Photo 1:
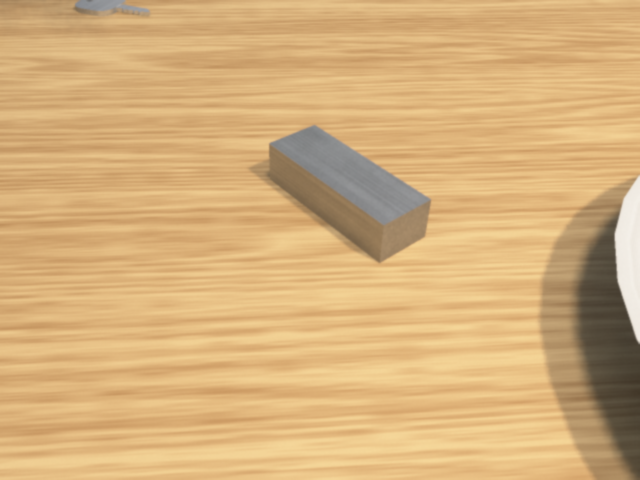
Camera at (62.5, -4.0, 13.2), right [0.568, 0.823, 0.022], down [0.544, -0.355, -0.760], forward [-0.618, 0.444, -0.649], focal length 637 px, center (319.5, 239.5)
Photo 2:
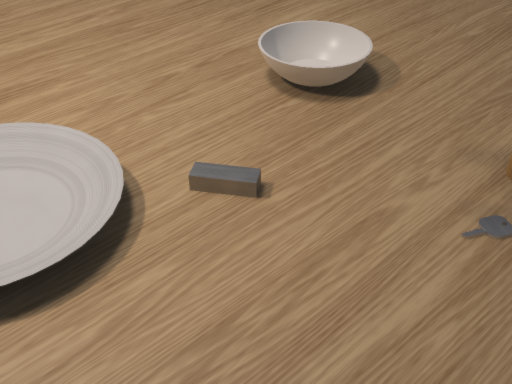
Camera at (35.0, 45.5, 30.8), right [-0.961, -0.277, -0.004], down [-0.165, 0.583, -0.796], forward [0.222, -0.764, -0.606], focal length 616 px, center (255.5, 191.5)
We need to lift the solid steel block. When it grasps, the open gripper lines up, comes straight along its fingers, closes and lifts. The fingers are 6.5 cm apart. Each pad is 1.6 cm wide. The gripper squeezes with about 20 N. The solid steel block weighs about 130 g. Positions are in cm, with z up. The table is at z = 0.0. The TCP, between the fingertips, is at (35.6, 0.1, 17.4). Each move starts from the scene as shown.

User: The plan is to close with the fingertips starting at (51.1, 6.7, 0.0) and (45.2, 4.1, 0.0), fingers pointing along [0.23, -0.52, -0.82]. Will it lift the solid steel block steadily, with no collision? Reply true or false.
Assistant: false

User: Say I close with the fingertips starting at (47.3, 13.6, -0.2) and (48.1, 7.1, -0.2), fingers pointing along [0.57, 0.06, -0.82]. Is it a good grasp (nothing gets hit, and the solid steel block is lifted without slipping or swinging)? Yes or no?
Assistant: No

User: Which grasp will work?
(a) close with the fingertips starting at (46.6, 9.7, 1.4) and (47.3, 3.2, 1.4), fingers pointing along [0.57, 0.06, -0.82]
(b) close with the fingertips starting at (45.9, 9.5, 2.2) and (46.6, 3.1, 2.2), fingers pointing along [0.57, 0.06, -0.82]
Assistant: (a)

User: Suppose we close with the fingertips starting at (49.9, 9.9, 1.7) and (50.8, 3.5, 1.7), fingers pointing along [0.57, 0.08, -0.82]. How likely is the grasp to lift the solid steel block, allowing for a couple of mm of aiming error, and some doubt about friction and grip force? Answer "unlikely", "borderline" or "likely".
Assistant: borderline
